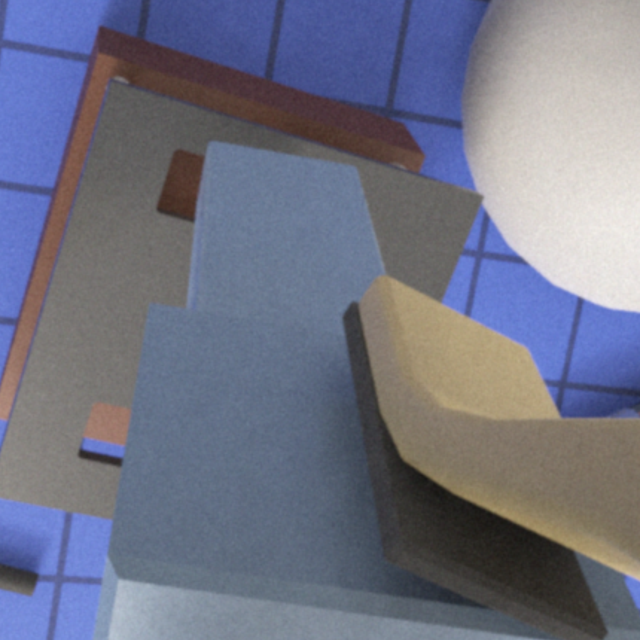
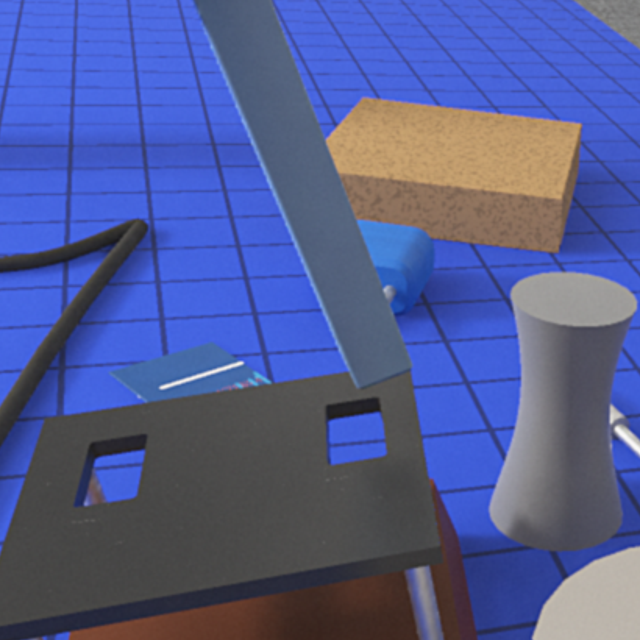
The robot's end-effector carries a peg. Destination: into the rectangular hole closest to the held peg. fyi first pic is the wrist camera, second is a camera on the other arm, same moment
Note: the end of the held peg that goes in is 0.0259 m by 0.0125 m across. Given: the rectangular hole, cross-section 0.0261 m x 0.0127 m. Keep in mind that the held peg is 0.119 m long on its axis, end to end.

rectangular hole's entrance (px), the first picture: (230, 198)
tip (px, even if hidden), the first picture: (276, 185)
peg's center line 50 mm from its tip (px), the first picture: (287, 326)
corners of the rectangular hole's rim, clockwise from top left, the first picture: (175, 147), (305, 186), (283, 247), (154, 212)
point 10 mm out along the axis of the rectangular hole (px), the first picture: (239, 212)
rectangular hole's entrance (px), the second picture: (354, 429)
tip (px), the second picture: (376, 362)
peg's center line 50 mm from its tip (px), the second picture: (284, 135)
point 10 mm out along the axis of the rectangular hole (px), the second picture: (346, 391)
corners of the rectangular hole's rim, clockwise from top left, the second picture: (325, 405), (379, 396), (386, 455), (327, 465)
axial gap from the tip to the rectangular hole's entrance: 17.4 mm
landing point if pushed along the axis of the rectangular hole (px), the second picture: (390, 429)
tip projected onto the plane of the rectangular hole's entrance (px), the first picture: (257, 163)

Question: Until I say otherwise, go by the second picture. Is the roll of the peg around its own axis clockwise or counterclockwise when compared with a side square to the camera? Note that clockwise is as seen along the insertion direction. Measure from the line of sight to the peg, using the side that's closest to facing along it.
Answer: counterclockwise

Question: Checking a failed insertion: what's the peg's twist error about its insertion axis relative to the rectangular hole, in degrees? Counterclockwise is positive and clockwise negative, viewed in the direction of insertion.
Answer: 9°

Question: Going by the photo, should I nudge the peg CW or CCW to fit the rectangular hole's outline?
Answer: Nudge it 9° CW.

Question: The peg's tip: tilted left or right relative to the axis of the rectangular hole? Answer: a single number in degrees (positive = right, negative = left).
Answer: 10

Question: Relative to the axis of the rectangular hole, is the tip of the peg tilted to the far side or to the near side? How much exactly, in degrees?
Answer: near side, 8 degrees

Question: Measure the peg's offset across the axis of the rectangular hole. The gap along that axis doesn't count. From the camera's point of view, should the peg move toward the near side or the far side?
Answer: Toward the far side.

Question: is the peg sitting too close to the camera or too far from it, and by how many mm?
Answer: too close to the camera, 3.1 mm

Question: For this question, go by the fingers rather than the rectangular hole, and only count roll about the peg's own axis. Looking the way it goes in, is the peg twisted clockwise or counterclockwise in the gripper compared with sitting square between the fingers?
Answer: It's twisted counterclockwise in the gripper.

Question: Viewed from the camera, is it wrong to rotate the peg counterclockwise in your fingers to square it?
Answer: Yes

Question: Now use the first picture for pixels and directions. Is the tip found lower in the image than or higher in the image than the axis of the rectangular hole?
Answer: higher

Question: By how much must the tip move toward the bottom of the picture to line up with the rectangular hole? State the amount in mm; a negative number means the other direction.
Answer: 6.7

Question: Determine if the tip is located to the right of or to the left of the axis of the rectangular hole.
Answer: right

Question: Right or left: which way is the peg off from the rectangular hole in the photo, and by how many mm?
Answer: Right, 5.1 mm
